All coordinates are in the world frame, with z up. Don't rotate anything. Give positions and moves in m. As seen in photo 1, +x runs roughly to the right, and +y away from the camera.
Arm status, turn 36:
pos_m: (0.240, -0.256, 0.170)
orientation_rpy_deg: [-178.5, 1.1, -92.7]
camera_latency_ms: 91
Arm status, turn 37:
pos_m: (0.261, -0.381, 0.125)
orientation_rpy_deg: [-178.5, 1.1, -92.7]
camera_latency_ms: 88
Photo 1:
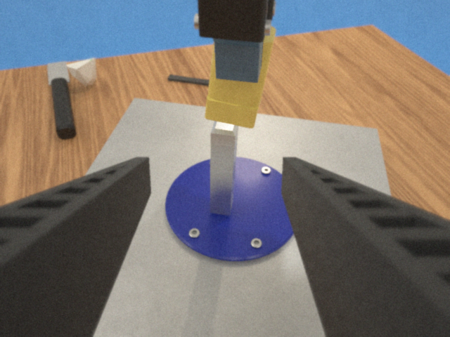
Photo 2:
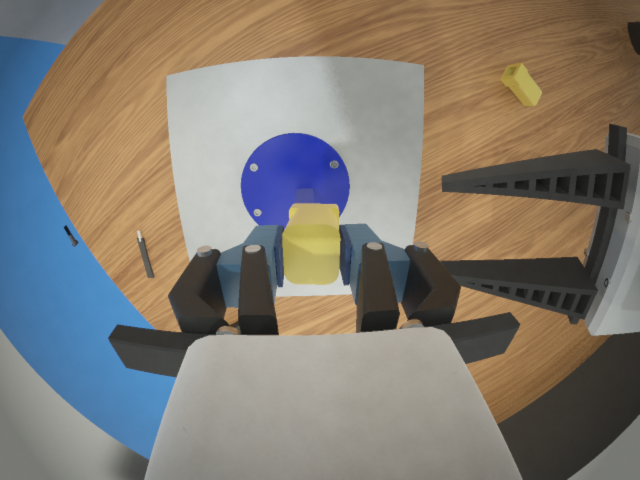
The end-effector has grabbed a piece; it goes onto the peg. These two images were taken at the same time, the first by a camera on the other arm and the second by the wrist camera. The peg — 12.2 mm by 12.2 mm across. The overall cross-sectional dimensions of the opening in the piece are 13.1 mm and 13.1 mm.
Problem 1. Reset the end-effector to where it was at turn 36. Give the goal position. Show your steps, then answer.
Now at (0.261, -0.381, 0.125)
Move by (-0.021, 0.125, 0.045)
x: 0.261 - 0.021 = 0.240
y: -0.381 + 0.125 = -0.256
z: 0.125 + 0.045 = 0.170
=> (0.240, -0.256, 0.170)
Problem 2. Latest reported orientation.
[-178.5, 1.1, -92.7]
